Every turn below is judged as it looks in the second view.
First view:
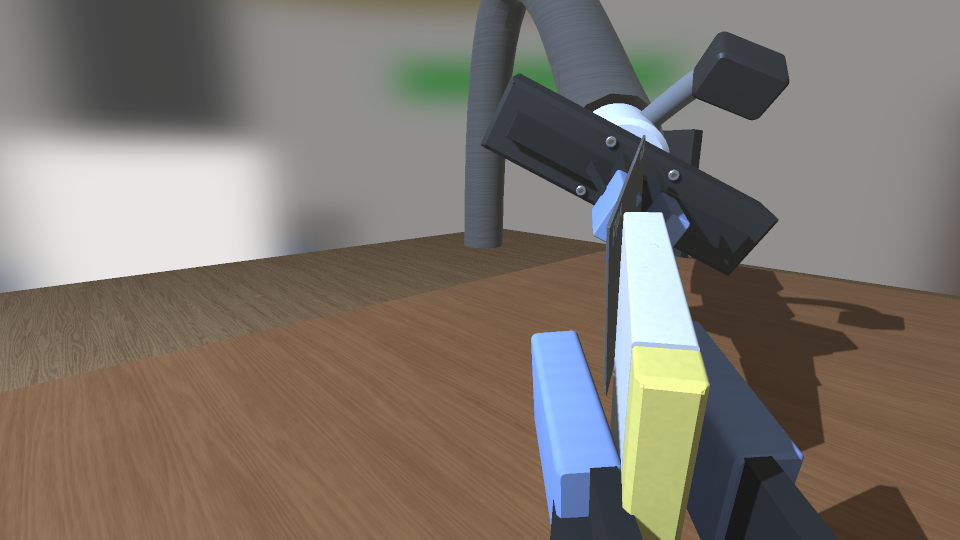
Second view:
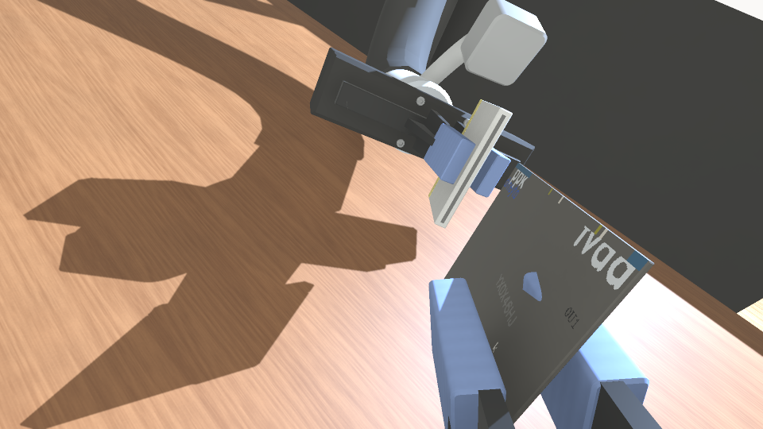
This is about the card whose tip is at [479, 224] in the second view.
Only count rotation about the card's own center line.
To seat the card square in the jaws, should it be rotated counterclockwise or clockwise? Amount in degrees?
counterclockwise, 32 deg
